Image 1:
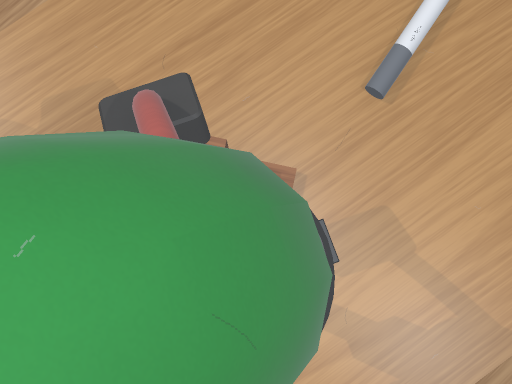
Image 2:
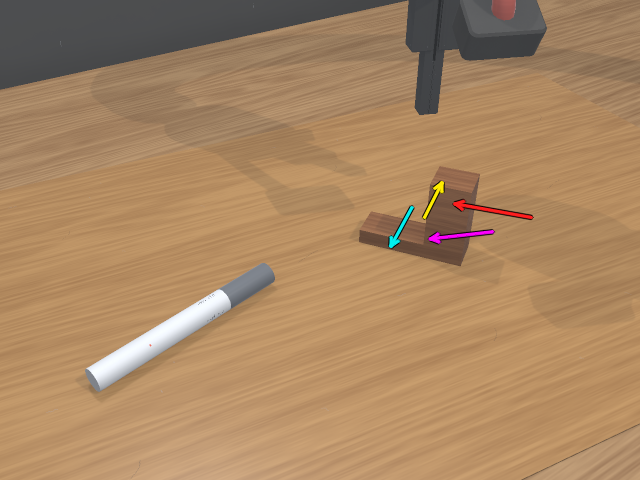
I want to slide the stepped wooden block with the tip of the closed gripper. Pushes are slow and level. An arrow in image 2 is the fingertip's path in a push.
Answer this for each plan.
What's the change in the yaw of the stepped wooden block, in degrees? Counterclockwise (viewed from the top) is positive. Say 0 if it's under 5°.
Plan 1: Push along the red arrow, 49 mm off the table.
-10
